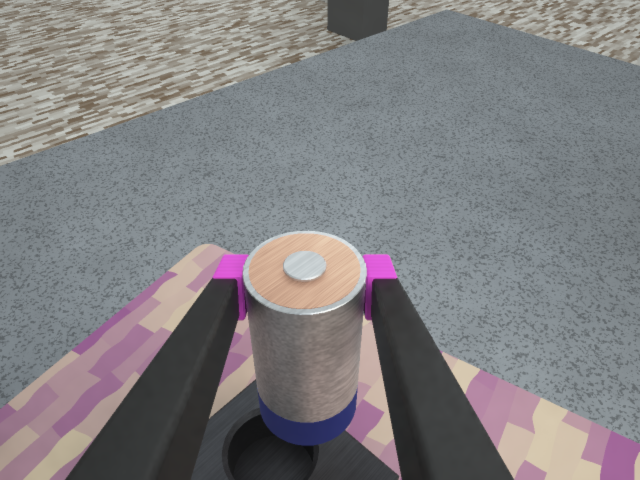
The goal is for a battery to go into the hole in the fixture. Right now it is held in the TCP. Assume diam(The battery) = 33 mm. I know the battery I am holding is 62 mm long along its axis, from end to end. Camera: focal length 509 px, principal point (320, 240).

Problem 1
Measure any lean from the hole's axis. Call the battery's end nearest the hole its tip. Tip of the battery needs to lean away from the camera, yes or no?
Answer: Yes

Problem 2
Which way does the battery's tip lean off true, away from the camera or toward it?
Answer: Toward

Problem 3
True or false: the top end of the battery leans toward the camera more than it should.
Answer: False

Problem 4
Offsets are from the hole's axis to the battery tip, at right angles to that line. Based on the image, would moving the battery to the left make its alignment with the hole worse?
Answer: No

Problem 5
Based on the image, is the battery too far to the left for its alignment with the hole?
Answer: No

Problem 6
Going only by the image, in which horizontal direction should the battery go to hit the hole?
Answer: Leftward

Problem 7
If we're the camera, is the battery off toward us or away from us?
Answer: toward us
